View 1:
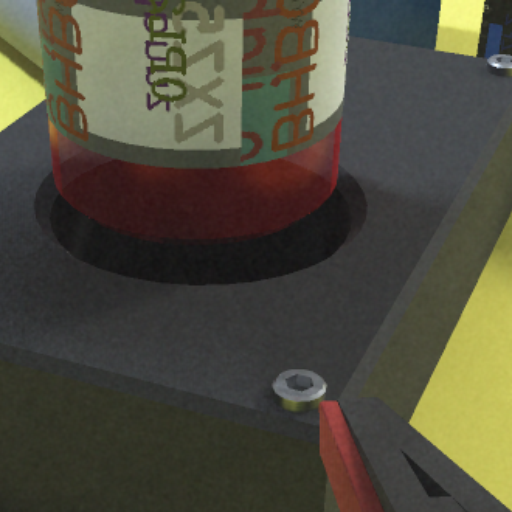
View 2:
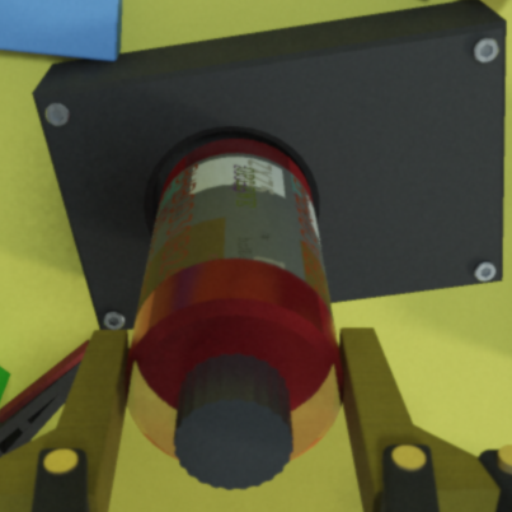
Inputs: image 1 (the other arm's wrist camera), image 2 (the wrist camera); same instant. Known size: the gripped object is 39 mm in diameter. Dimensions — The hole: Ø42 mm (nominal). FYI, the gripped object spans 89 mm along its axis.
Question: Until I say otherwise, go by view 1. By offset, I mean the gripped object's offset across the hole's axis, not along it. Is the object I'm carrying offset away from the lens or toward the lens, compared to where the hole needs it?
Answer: It's offset away from the lens.
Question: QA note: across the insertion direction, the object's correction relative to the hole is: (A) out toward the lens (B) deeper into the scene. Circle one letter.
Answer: A
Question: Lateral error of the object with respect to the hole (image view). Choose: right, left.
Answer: Left
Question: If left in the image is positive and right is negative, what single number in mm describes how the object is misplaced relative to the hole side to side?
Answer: +0.7 mm
